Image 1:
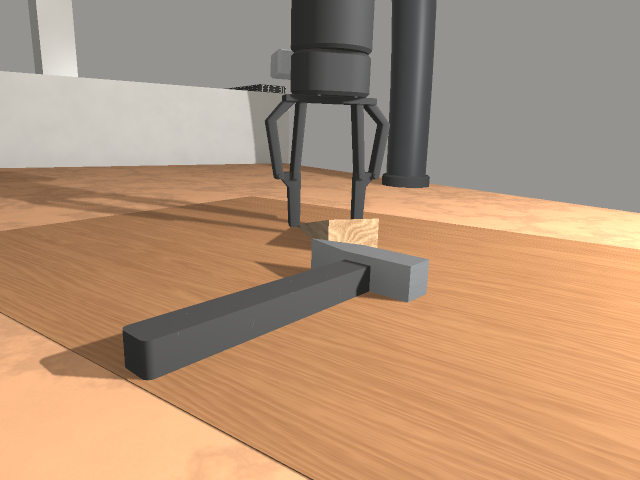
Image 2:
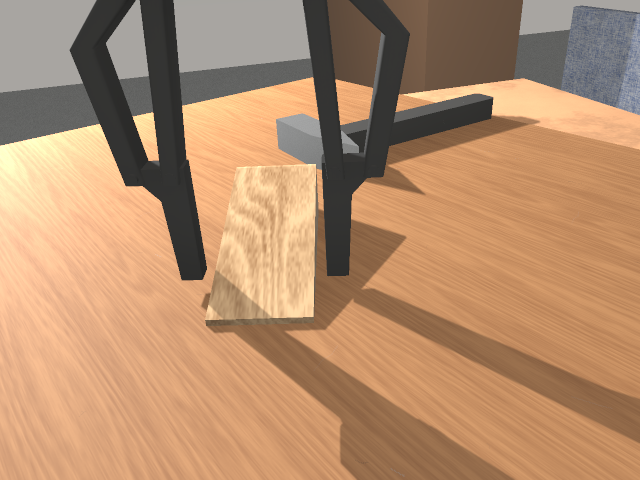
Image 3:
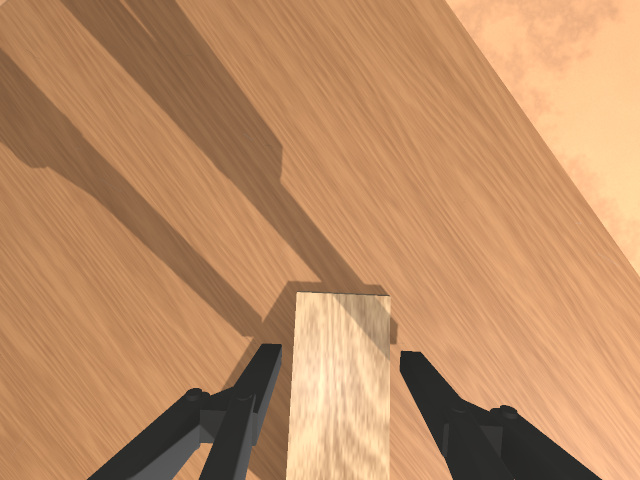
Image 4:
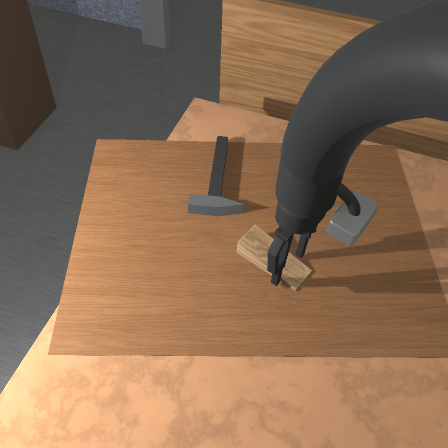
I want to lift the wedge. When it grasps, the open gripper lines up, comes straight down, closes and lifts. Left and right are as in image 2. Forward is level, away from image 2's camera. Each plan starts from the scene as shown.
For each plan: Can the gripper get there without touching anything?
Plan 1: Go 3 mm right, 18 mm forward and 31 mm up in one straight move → Yes
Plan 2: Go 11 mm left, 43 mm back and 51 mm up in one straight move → Yes
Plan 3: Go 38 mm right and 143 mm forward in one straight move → No
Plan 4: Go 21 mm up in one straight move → Yes
